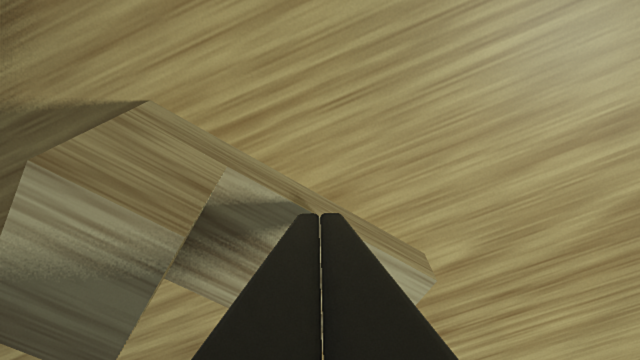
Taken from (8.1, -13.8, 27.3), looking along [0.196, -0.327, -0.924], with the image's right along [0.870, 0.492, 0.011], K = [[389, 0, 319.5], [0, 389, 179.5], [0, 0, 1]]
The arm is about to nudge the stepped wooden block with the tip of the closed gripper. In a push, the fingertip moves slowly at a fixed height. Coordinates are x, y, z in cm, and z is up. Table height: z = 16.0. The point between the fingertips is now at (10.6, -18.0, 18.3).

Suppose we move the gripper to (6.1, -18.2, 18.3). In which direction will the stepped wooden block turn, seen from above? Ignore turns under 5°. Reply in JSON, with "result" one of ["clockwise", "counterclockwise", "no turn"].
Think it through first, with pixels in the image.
The push goes from (319, 221) to (151, 146).
In the image, it goes mostly left.
The center of mass is at (214, 242). Projected to the push's height, it's at (210, 251).
The push's line passes above the center of mass.
Pushing left, above the center of mass, turns it counterclockwise.
Answer: {"result": "counterclockwise"}

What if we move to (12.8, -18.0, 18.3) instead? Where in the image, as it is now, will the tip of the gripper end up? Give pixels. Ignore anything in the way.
(389, 255)

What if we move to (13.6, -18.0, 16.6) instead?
(401, 237)

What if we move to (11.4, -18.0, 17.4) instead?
(341, 217)

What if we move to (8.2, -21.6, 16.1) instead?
(203, 241)

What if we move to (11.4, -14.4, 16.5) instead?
(407, 102)
